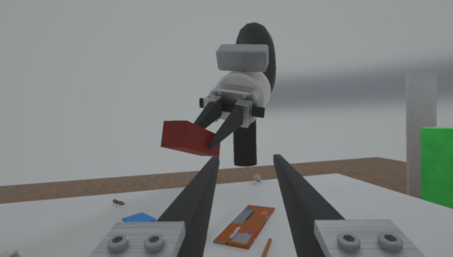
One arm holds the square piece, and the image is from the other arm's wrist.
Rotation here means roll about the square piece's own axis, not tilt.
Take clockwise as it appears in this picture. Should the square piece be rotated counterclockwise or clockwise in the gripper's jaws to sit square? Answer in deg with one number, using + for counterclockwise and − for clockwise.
-9
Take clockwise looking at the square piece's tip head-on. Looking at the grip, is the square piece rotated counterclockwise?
Yes
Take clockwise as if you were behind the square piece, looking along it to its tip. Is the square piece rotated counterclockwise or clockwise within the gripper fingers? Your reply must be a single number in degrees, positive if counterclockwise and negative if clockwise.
-9
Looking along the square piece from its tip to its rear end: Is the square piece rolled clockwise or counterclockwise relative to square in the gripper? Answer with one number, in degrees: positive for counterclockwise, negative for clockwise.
9
